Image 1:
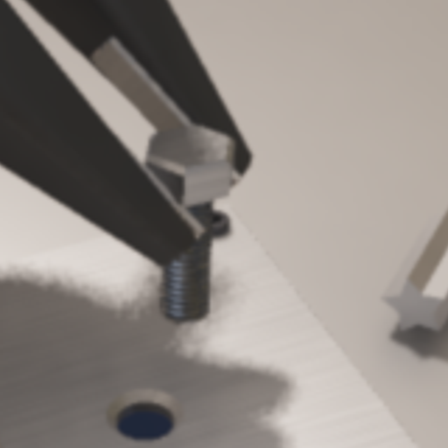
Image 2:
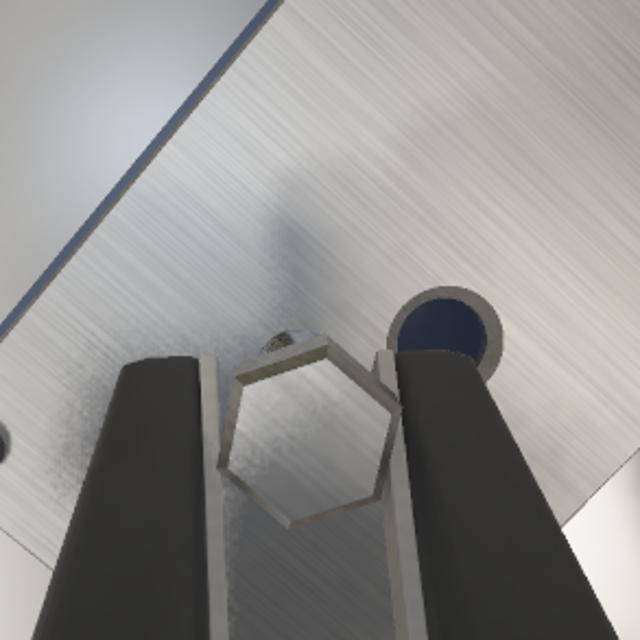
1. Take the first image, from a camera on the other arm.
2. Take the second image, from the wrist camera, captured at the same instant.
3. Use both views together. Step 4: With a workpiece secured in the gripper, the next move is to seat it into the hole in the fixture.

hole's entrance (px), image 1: [145, 414]
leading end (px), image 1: [184, 311]
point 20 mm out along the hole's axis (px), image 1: [143, 312]
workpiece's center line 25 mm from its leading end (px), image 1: [189, 169]
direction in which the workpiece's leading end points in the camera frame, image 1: [0.01, 0.75, 0.67]
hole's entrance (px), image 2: [444, 344]
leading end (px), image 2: [296, 368]
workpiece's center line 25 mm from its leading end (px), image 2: [306, 428]
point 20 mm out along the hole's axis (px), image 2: [495, 380]
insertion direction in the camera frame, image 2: [0.02, -0.26, 0.97]
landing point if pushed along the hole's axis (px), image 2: [288, 354]
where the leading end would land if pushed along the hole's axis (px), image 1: [184, 352]
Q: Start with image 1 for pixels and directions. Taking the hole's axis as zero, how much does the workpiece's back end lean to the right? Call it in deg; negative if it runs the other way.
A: +1
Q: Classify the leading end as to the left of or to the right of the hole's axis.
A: right
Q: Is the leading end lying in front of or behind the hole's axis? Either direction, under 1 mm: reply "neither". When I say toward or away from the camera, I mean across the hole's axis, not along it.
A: behind
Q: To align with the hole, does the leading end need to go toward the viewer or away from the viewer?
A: toward
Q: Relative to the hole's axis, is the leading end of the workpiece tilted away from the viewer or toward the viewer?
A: toward
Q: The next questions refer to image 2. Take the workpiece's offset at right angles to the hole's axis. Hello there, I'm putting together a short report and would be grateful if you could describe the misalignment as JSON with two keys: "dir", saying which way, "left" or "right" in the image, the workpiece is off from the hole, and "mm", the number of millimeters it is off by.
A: {"dir": "left", "mm": 16}
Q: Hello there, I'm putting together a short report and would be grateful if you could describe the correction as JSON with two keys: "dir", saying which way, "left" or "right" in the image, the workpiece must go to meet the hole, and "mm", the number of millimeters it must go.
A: {"dir": "right", "mm": 16}
